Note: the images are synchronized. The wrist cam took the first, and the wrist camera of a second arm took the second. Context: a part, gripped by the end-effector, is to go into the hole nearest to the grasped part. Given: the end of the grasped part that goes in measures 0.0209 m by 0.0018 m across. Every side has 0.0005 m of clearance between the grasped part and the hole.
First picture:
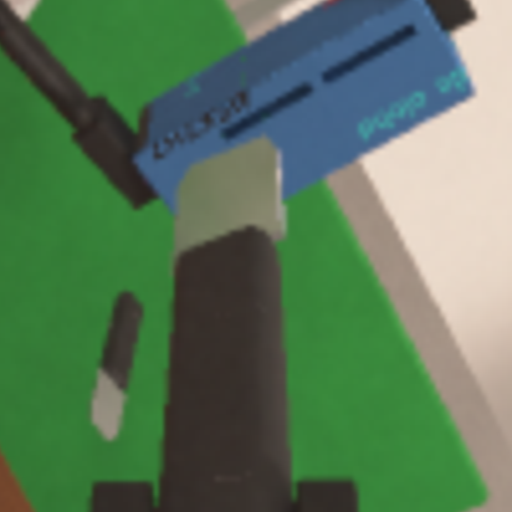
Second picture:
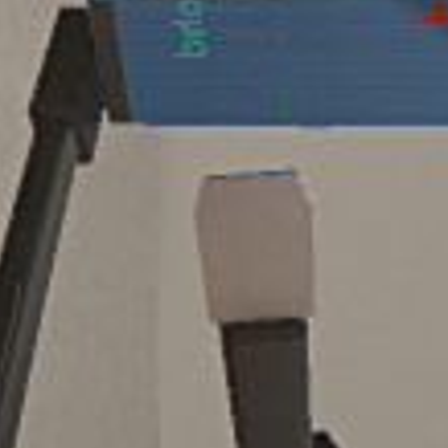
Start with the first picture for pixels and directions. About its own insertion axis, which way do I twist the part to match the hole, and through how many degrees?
Counterclockwise, through 8 degrees.
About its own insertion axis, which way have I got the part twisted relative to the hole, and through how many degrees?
Clockwise, through 8 degrees.
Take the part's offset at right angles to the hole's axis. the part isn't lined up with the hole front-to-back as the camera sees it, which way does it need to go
forward, toward the camera
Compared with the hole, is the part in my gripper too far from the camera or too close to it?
It's too far from the camera.
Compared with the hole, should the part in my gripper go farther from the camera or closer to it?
It should go closer to the camera.
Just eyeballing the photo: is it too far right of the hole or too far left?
It's too far left.
